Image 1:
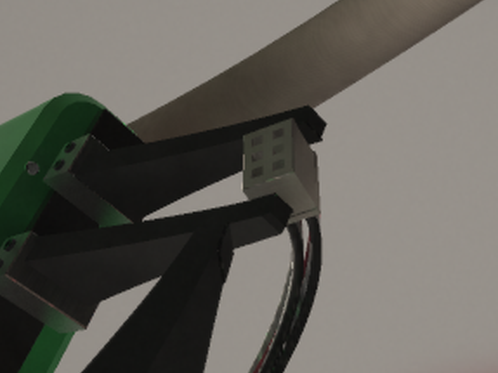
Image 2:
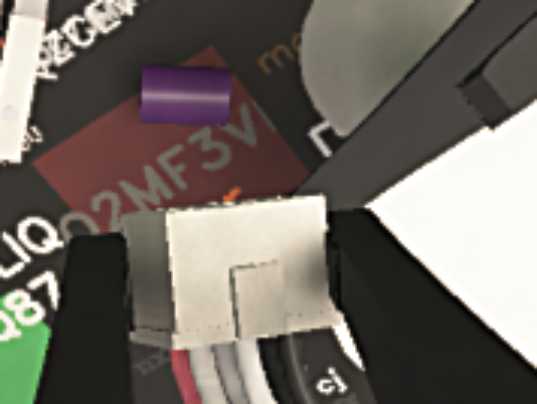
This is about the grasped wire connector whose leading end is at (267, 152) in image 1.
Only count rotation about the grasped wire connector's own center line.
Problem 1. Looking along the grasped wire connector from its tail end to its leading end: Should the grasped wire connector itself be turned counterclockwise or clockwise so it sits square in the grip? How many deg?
counterclockwise, 21 degrees
